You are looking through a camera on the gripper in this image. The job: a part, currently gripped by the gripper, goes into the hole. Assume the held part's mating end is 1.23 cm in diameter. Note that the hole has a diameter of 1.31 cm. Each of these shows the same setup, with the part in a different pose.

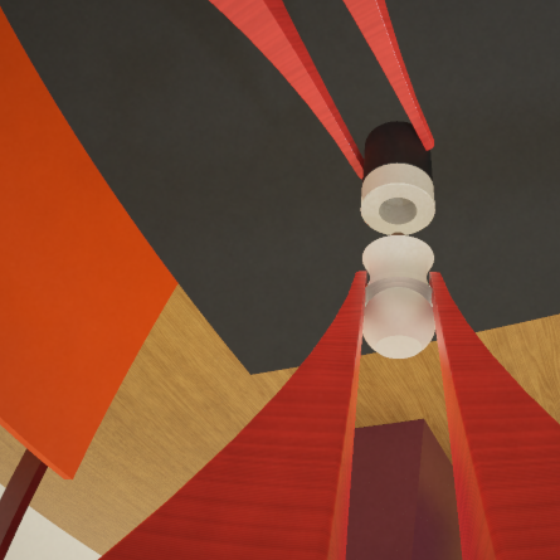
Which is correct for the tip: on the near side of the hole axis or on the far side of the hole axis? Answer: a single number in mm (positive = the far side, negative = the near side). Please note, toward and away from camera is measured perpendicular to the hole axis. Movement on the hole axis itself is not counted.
0
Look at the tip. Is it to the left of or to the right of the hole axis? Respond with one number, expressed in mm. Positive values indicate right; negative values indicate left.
0
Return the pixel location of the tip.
[398, 237]
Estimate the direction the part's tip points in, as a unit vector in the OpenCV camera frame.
[0.01, -0.78, 0.63]

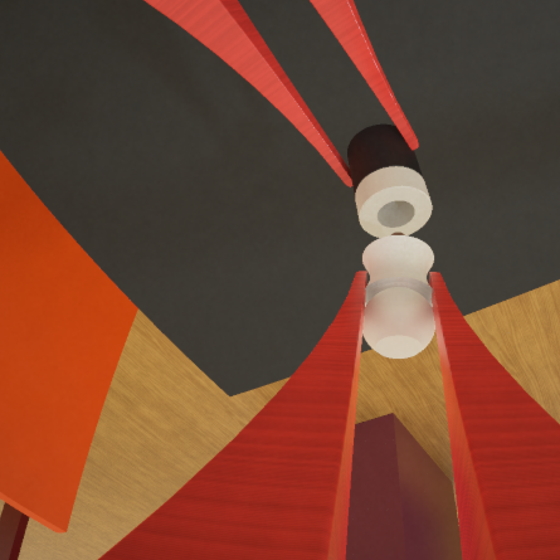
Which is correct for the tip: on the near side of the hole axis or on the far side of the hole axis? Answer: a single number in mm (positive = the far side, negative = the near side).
-1
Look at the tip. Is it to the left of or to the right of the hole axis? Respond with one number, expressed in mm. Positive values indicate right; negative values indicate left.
-1
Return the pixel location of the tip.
[398, 237]
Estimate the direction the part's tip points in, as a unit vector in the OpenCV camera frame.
[0.01, -0.78, 0.63]

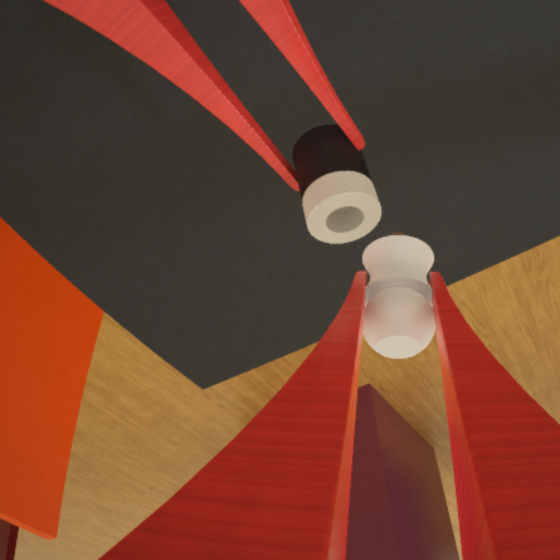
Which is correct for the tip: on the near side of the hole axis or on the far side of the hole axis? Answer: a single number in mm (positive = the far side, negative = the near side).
3
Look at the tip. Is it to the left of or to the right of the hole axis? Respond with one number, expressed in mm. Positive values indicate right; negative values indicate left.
15
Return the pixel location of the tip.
[398, 237]
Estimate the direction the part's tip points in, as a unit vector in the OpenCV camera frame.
[0.01, -0.78, 0.63]

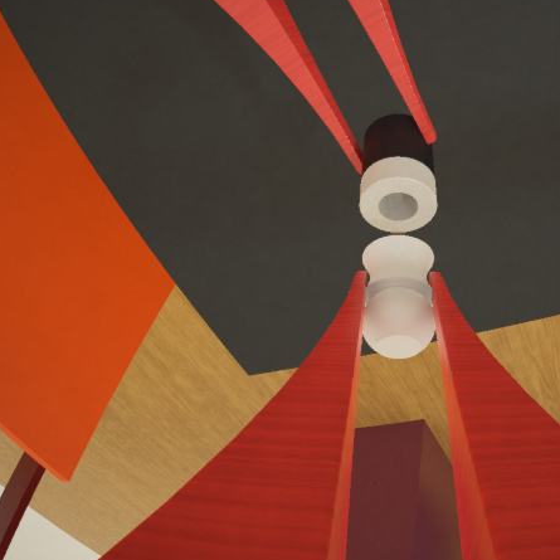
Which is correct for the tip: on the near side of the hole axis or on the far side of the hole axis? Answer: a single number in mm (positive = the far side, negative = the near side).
6
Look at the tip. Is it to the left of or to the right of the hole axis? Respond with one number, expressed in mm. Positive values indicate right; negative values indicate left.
0
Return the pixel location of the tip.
[398, 237]
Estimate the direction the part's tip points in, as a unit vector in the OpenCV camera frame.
[0.01, -0.78, 0.63]

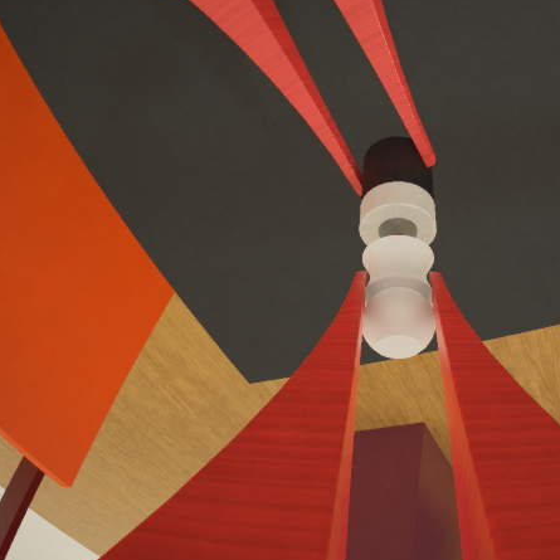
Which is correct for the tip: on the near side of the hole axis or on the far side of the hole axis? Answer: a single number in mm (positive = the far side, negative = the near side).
0
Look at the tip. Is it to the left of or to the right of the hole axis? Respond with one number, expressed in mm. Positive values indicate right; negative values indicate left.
0
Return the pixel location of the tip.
[398, 237]
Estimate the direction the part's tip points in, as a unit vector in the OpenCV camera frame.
[0.01, -0.77, 0.63]

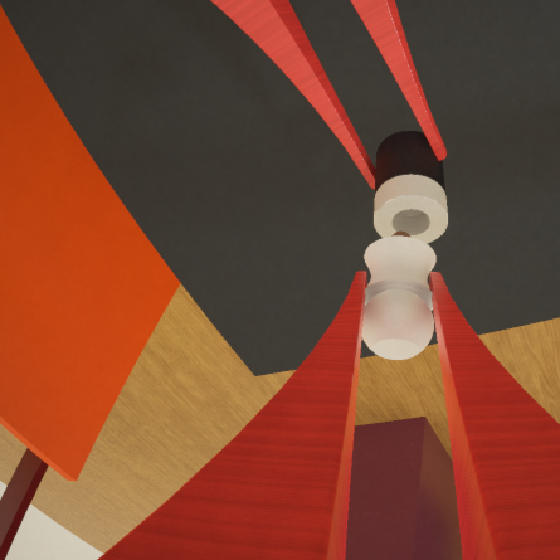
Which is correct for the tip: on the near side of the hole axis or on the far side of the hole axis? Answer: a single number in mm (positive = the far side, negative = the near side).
-3
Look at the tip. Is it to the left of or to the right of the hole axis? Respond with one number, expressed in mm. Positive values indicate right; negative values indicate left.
-3
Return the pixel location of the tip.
[401, 236]
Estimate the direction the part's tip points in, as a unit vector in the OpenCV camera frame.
[0.05, -0.80, 0.59]

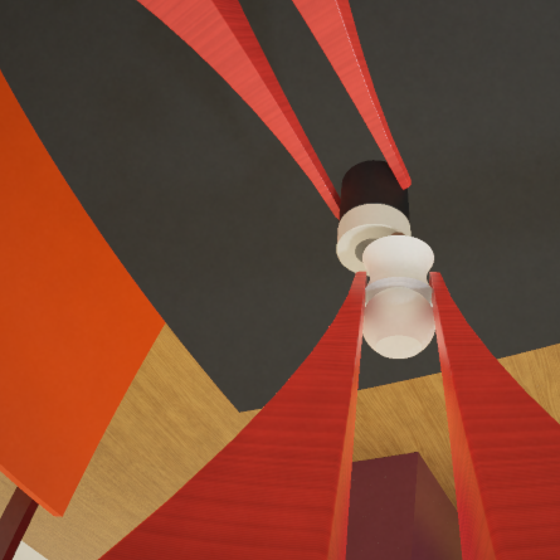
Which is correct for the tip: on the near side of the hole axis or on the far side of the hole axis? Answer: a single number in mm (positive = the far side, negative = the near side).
-8
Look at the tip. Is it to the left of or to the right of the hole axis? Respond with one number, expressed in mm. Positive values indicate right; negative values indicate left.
8
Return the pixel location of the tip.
[398, 237]
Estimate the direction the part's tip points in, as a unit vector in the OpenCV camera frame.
[0.01, -0.78, 0.63]

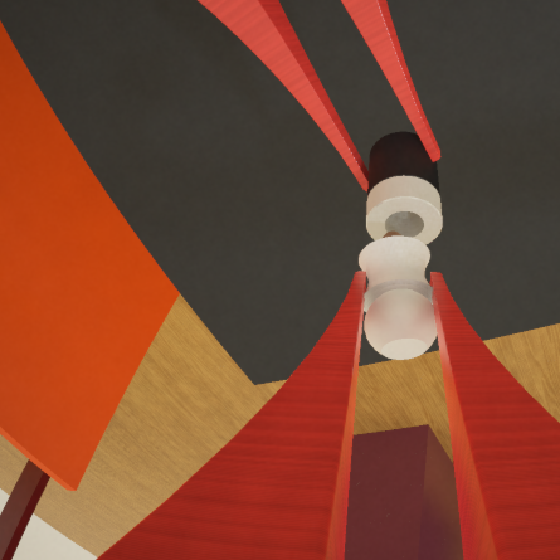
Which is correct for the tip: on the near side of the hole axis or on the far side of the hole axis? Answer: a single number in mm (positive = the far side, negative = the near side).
0
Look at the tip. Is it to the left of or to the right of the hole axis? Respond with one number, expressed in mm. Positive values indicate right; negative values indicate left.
-4
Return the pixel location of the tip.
[392, 236]
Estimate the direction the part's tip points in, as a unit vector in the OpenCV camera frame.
[-0.08, -0.80, 0.59]
